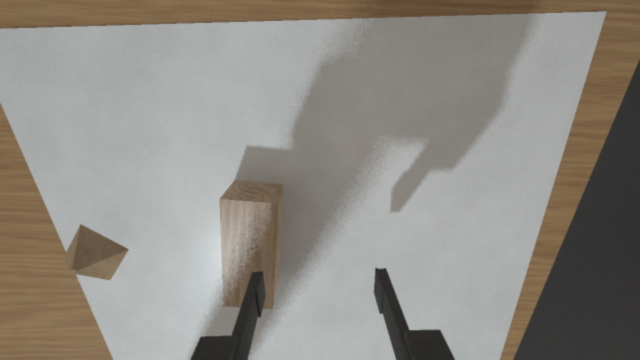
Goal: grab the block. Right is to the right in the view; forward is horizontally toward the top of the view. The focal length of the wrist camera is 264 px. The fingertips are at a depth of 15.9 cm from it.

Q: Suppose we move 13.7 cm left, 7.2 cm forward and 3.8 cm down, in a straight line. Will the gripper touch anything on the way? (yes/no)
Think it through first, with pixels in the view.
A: Path of the gripper's tip: [319, 281] to [100, 150]
Height above the table: 4.2 cm to 0.4 cm
After 6.7 cm, a finger hits the block at [277, 213].
Answer: yes

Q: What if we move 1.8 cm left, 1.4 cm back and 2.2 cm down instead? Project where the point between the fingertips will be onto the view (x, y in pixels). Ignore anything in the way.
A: [292, 275]
